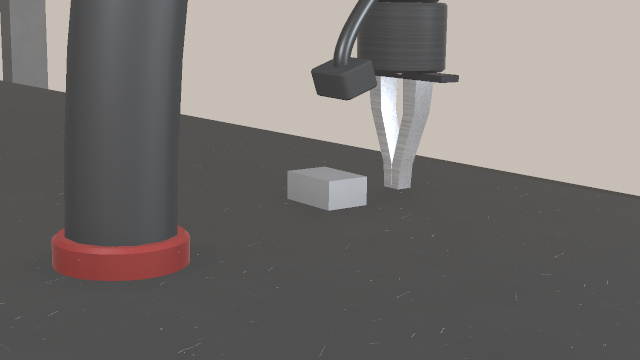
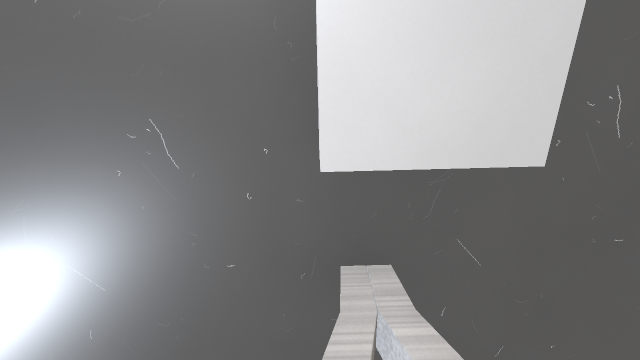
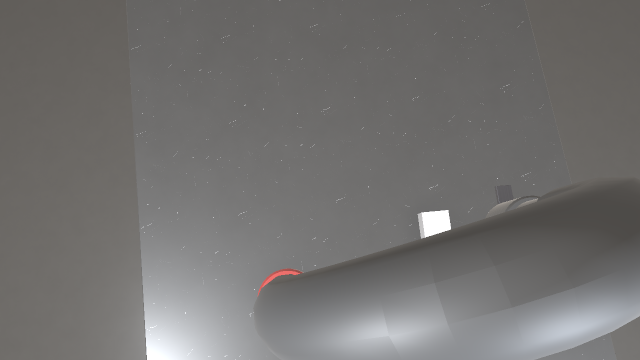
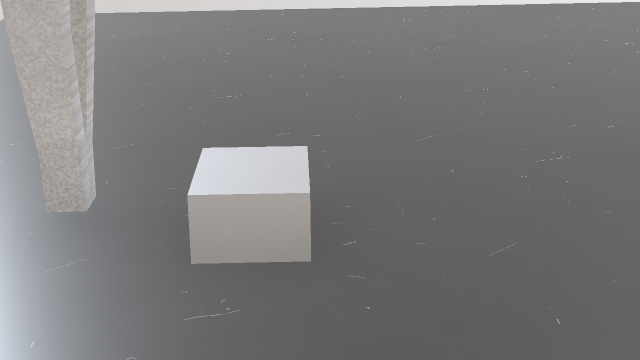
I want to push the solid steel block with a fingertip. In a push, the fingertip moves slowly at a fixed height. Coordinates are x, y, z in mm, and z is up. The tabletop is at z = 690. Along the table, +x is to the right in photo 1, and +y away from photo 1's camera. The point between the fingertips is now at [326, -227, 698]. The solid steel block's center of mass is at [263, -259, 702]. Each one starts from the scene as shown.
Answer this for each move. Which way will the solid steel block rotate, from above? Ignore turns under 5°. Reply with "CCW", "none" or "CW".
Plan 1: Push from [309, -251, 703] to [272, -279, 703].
CW
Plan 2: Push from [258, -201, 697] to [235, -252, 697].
CCW
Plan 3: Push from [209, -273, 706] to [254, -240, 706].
CW
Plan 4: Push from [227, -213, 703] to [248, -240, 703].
none
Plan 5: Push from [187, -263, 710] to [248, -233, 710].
CW
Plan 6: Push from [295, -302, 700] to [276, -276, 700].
none
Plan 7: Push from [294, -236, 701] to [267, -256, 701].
none
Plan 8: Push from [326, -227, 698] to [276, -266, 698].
CW
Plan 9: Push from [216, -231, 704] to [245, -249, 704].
none
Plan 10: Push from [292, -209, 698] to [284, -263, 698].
CW
